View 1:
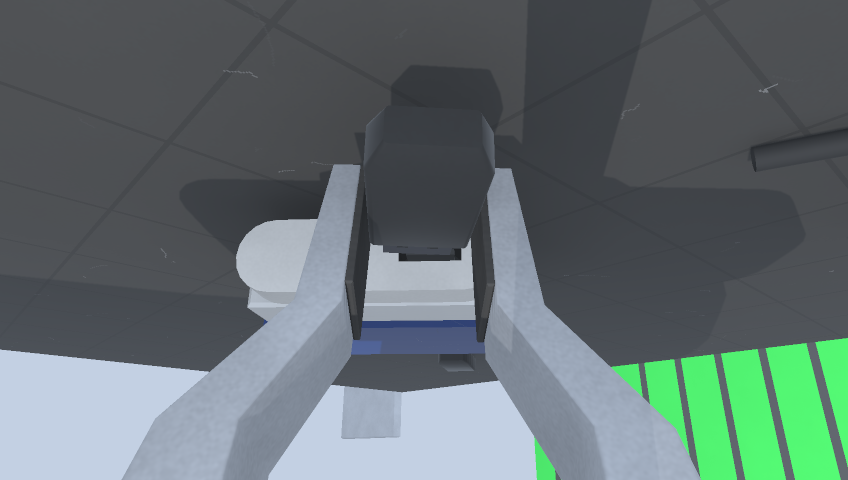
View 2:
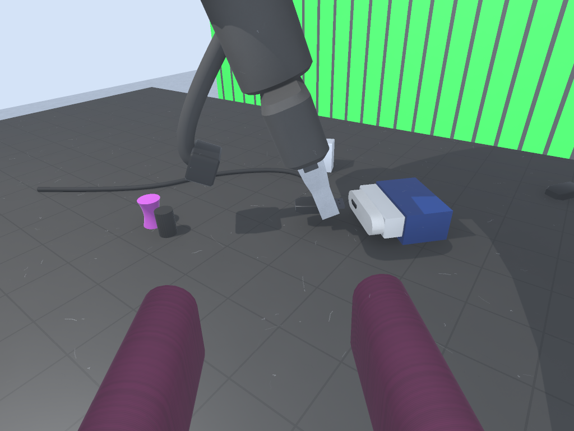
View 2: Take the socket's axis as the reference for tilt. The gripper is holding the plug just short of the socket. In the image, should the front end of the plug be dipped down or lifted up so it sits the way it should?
up
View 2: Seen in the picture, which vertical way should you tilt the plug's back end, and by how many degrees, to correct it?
Down, 4°
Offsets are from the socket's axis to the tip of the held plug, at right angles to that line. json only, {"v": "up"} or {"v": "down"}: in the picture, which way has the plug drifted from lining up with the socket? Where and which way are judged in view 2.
{"v": "up"}
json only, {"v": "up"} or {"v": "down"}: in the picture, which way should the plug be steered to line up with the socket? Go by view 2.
{"v": "down"}
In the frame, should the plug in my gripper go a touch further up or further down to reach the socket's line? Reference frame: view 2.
down
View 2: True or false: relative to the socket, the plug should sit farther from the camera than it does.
True
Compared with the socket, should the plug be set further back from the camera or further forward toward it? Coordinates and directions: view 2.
Further back
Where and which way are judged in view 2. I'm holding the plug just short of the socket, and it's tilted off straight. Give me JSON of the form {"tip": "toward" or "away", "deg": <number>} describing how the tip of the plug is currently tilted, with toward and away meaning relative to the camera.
{"tip": "toward", "deg": 7}
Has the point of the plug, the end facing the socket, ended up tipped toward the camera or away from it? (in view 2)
Toward the camera
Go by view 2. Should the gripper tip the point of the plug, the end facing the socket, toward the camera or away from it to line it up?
Away from it
